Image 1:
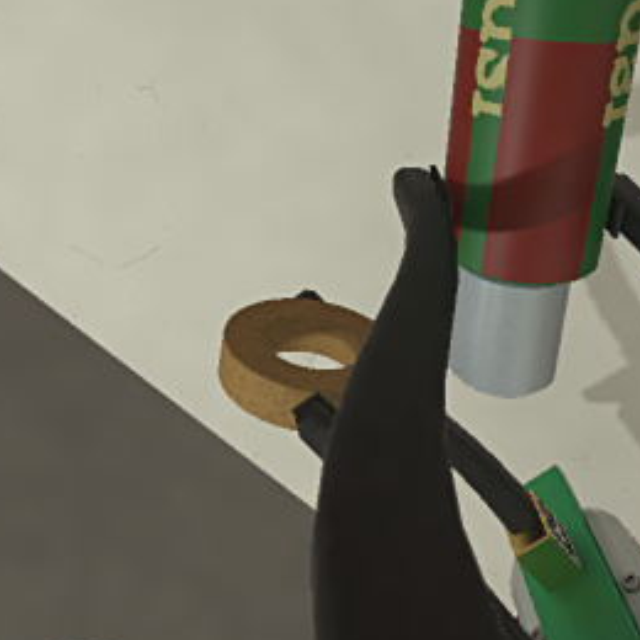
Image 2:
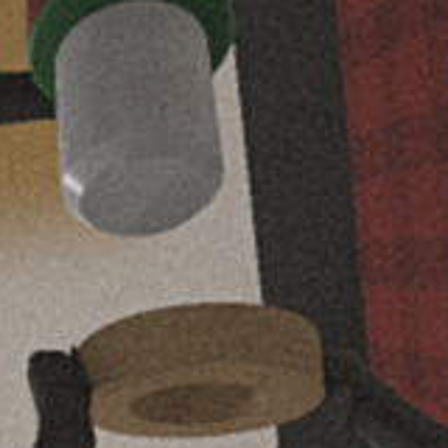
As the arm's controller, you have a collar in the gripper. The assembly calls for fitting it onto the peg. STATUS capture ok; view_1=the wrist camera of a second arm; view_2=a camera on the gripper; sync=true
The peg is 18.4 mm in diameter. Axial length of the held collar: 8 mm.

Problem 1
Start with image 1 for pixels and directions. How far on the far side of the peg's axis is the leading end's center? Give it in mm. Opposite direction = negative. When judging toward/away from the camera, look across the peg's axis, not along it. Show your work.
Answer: Image 1: leading end at [313, 340], peg at [498, 374]
Image 2: leading end at [193, 350], peg at [143, 199]
Let g be the gap along the axis, d the offset away from image 1's camera, and s the offset to the right in image 1
s ≈ -33.4 mm
In image 1 it looks -0.1 mm out along the axis: 0.86 g - 0.51 d - 0.07 s = -0.1
In image 2 it looks 5.1 mm across the axis (right is positive): 1.0 d + 0.09 s = 5.1
Solving: g = 2.0 mm, d = 8.1 mm
So: 8.1
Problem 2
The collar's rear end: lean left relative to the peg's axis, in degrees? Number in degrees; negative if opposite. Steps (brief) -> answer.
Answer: Leading end at [313, 340]
10 mm back along its center line: [305, 385]
If it were straight, that would be at [311, 386]
The difference has a component of 6.1 px left
At about 5.17 px/mm, that's 6.1 / 5.17 = 1.2 mm
Its rear end leans asin(1.2 / 10) = 7° that way, so its leading end points right
So: 7
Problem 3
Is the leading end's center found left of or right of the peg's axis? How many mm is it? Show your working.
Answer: Leading end at [313, 340], peg at [498, 374]
Gap along the axis ≈ 2.1 mm
Pushed straight on, it lands at [314, 330]
Its miss has a component of 187.4 px left
Scale that way ≈ 5.61 px/mm
Offset = 187.4 / 5.61 = 33.4 mm
So: Left, 33.4 mm
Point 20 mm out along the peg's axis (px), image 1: [484, 468]
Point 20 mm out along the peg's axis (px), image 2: [157, 354]
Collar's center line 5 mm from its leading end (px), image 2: [195, 382]
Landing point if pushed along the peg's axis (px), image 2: [191, 337]
